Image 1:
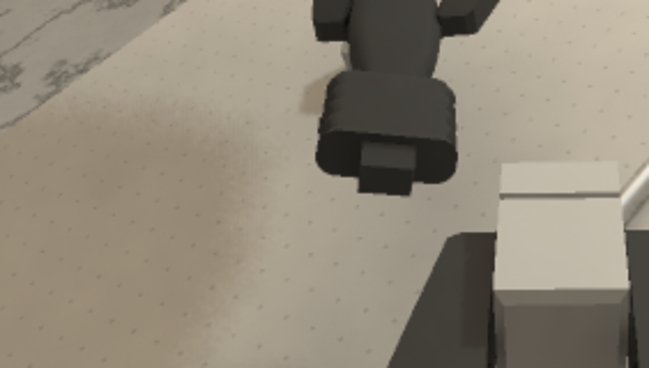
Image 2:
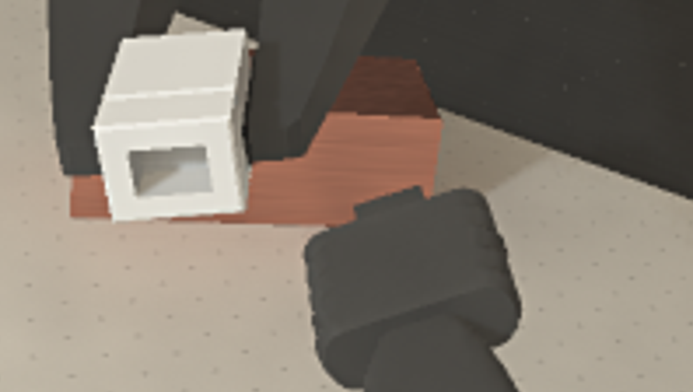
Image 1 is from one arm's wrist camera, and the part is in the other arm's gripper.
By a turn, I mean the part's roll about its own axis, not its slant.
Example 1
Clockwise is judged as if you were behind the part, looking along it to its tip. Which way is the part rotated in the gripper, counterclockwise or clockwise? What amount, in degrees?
15° counterclockwise
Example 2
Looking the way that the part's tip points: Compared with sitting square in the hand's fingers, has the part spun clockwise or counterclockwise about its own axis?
counterclockwise
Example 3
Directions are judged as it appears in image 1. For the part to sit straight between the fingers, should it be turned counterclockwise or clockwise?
counterclockwise
